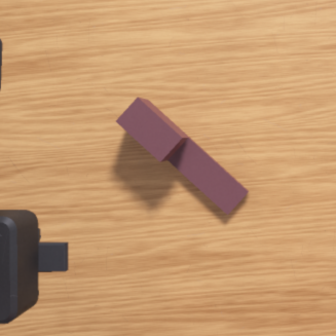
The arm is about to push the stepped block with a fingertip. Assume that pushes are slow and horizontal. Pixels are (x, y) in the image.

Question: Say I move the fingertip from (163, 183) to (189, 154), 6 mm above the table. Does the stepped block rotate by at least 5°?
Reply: Yes
